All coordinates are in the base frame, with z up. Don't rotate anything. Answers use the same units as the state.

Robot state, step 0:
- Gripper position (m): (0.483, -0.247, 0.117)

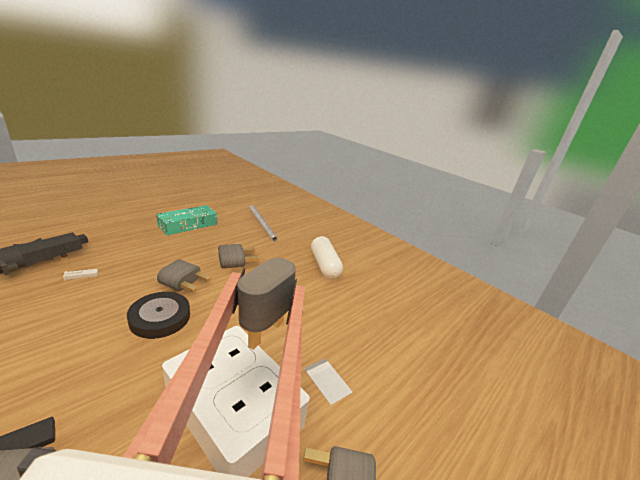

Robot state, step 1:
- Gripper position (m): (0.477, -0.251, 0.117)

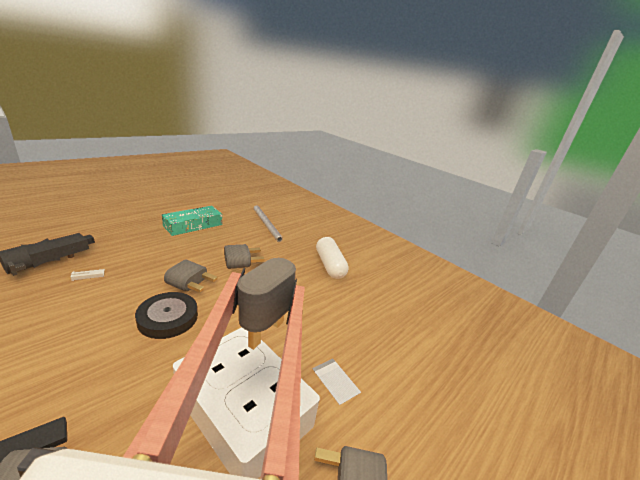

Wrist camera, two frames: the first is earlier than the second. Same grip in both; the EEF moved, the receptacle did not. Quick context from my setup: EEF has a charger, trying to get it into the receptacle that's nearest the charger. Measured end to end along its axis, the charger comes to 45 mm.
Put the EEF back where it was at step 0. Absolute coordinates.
(0.483, -0.247, 0.117)
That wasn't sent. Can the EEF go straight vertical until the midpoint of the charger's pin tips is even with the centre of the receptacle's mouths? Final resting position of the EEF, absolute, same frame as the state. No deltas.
(0.477, -0.251, 0.062)
